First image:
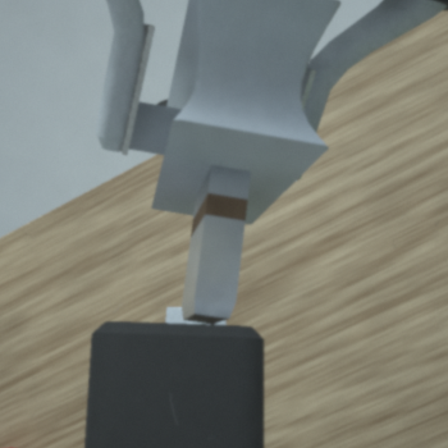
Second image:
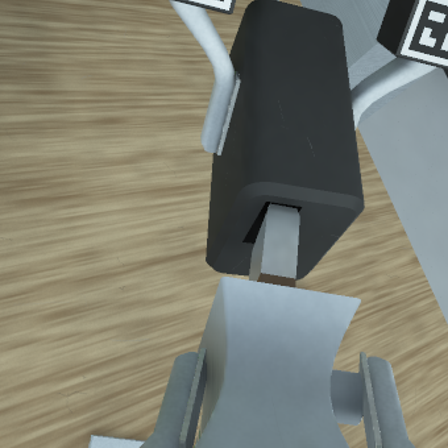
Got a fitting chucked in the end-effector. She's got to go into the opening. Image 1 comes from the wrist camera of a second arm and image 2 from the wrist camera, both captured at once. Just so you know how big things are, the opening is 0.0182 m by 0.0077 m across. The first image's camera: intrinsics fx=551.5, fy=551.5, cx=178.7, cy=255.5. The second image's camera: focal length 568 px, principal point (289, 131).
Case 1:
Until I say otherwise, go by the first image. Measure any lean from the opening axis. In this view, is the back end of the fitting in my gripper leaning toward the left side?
No

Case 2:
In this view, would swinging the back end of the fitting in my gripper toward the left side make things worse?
No

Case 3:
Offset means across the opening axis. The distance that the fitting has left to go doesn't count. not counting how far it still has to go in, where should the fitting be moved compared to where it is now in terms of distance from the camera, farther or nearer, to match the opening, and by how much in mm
farther, 3 mm
